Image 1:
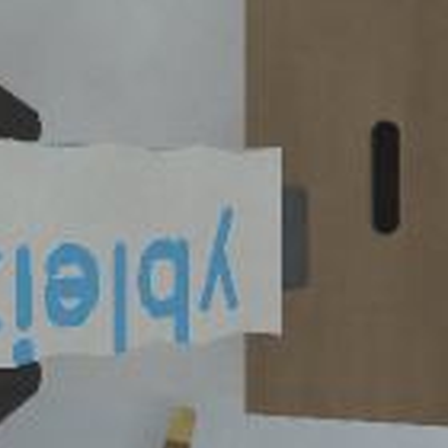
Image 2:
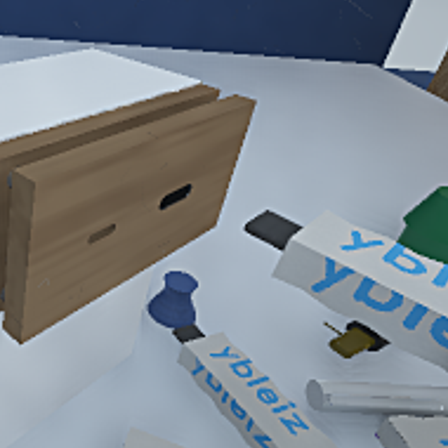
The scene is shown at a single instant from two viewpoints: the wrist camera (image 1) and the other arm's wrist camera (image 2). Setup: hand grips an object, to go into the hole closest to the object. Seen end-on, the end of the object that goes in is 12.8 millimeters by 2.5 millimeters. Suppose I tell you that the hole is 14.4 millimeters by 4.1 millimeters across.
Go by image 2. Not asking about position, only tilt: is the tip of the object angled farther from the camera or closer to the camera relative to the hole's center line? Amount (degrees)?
closer, 1°
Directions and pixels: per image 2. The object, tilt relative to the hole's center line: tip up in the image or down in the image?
up
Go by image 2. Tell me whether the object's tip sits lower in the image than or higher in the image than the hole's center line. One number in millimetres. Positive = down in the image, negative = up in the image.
-3.4
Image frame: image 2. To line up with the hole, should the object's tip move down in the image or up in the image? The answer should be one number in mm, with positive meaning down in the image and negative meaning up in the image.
3.4
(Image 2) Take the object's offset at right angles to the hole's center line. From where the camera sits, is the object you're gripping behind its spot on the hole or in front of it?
Behind
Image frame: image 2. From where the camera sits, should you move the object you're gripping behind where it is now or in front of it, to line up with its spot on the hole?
In front
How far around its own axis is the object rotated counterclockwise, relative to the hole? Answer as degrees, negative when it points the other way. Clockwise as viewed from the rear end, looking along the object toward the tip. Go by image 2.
0
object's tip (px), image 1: (301, 237)
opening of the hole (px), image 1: (384, 177)
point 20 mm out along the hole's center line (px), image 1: (298, 176)
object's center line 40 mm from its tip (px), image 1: (59, 248)
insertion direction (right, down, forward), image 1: [0.41, 0.00, 0.91]
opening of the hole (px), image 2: (176, 196)
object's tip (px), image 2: (255, 219)
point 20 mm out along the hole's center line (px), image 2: (245, 230)
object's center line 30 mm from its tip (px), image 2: (383, 284)
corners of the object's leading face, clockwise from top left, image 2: (245, 223), (268, 209), (264, 216), (242, 231)
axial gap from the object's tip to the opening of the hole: 19.1 mm
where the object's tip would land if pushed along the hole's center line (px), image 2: (190, 190)
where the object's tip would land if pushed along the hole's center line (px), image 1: (383, 234)
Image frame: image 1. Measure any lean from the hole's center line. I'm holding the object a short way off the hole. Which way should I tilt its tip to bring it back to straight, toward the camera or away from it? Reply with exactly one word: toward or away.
away
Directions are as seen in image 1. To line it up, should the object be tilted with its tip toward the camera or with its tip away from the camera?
Tilt it 3° with its tip away from the camera.
